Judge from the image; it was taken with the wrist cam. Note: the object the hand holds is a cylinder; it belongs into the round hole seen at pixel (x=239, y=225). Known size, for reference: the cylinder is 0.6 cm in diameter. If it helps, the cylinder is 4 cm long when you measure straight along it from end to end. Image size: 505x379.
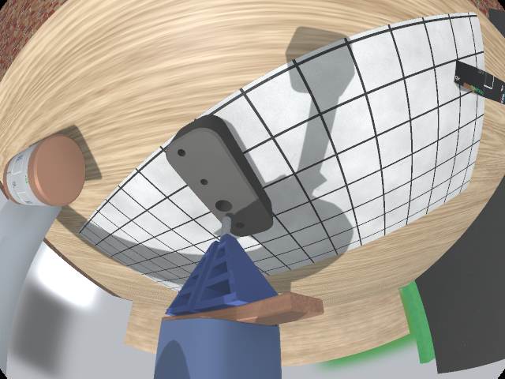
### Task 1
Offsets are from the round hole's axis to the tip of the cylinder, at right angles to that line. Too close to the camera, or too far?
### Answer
Too close.

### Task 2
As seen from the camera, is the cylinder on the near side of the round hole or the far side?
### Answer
near

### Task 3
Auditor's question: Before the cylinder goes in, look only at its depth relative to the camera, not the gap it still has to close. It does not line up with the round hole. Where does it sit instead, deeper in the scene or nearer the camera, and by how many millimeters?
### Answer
Nearer the camera, 11 mm

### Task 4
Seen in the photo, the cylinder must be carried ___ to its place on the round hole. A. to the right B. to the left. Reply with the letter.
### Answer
A

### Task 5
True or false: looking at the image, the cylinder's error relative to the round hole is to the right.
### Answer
False

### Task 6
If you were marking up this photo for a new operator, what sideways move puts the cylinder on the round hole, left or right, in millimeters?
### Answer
Right, 9 mm
